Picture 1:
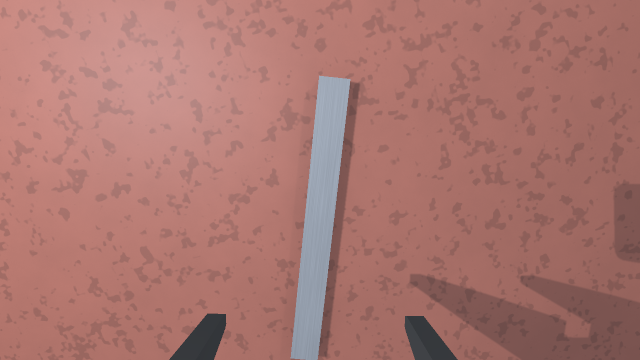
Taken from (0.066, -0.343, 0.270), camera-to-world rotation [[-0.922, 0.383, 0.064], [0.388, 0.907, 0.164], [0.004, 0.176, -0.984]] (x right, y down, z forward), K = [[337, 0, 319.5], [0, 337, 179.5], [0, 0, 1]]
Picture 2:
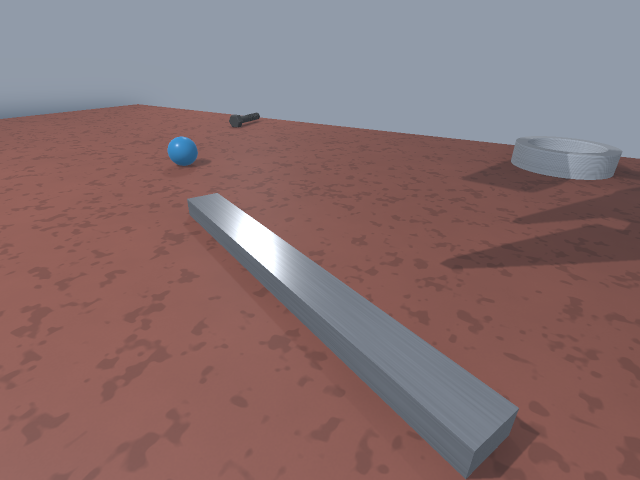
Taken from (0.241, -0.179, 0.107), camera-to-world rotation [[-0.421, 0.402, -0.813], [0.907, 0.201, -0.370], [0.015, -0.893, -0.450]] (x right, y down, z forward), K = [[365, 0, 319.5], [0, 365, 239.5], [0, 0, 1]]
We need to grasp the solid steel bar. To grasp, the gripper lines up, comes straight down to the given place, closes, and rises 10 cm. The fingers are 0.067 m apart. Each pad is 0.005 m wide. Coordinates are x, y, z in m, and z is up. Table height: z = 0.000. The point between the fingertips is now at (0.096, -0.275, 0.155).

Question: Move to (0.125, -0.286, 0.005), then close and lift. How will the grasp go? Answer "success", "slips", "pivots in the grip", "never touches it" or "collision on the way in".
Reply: collision on the way in

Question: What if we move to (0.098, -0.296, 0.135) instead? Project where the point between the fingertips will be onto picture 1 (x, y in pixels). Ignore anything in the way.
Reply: (290, 251)

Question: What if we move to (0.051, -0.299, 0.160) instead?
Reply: (409, 223)
